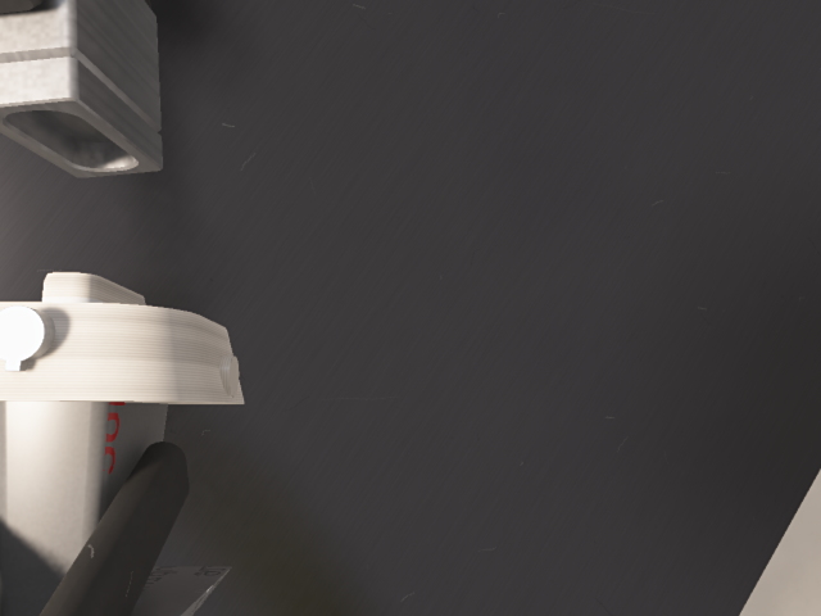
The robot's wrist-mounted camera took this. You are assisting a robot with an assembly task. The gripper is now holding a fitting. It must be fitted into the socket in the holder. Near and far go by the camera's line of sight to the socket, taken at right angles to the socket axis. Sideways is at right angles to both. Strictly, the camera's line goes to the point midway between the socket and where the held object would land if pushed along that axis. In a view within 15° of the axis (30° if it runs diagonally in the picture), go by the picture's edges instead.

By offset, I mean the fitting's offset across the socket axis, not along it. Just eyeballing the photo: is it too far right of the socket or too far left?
It's too far right.
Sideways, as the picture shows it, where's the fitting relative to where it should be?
Too far right
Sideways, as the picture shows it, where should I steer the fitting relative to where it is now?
Further left
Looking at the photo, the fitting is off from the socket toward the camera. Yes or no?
Yes
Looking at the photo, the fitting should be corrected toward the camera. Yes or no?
No
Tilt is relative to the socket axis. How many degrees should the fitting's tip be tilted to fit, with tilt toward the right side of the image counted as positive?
-5.2°
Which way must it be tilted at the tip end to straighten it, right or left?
left
